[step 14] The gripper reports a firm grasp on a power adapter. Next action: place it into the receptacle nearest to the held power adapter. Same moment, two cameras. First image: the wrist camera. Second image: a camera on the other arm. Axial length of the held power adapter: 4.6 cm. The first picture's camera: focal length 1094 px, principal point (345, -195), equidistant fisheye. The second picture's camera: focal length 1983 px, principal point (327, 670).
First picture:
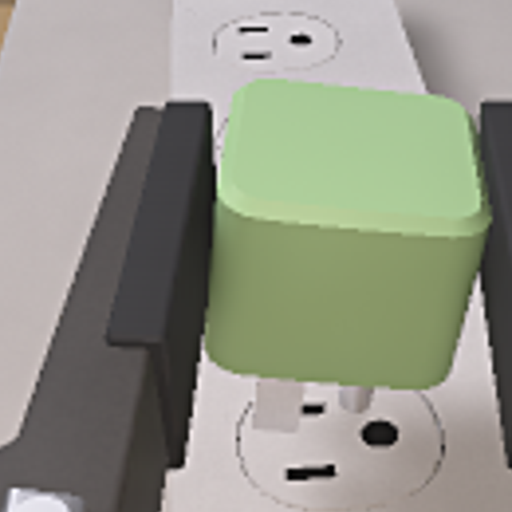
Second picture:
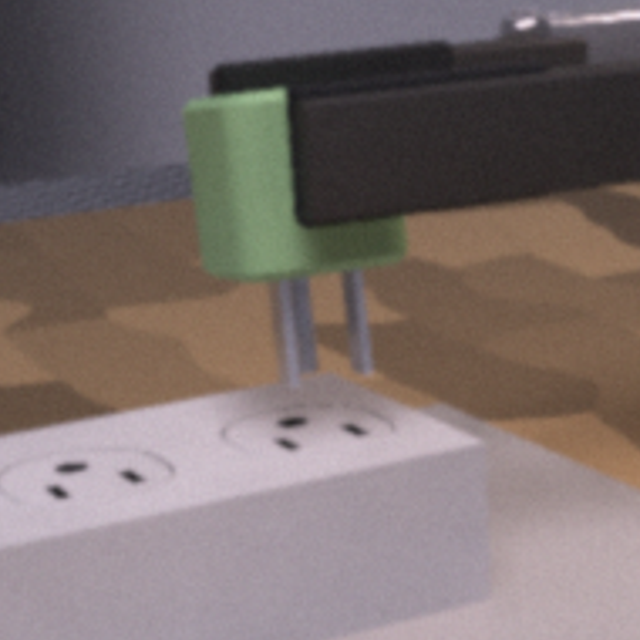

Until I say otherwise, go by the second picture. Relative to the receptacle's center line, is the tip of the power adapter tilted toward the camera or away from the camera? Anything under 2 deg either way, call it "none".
toward

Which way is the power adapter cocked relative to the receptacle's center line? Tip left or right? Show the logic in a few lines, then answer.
Tip at (316, 376)
30 mm back along its center line: (295, 193)
If it were straight, that would be at (304, 194)
The difference has a component of 8.2 px left
At about 6.18 px/mm, that's 8.2 / 6.18 = 1.3 mm
Its top leans asin(1.3 / 30) = 2° that way, so its tip points right
So: right

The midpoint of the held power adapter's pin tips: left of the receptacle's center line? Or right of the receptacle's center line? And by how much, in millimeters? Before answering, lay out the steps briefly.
Tip at (316, 376), receptacle at (307, 430)
Gap along the axis ≈ 10.2 mm
Pushed straight in, it lands at (320, 435)
Its miss has a component of 12.9 px right
Scale that way ≈ 5.89 px/mm
Offset = 12.9 / 5.89 = 2.2 mm
So: right, 2.2 mm

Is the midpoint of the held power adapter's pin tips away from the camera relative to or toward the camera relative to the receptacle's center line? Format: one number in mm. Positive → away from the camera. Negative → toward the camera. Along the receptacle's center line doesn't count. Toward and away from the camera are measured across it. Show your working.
The second picture: tip at (316, 376), receptacle at (307, 430)
The first picture: tip at (312, 399), receptacle at (340, 437)
Let g be the gap along the axis, d the offset away from the second picture's camera, and s the offset to the right in the second picture
s ≈ 2.2 mm
In the second picture it looks 8.8 mm out along the axis: 0.96 g + 0.28 d = 8.8
In the first picture it looks -3.9 mm across the axis (right is positive): 0.95 d - 0.31 s = -3.9
Solving: g = 10.2 mm, d = -3.4 mm
So: -3.4

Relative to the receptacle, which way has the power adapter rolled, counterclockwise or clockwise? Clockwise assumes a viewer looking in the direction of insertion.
clockwise

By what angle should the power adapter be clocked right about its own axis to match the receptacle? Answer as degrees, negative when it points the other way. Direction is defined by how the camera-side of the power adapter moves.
7

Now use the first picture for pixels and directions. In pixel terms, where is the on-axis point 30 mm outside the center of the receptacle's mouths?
(339, 297)

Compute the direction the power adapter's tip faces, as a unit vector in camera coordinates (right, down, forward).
[-0.13, 0.95, 0.30]

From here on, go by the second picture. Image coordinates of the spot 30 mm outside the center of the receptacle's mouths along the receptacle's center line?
(294, 254)

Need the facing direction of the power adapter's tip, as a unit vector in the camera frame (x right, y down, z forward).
[0.11, 0.95, 0.28]

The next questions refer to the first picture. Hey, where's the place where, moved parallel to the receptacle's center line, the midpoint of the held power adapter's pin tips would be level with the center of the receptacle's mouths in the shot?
(313, 443)
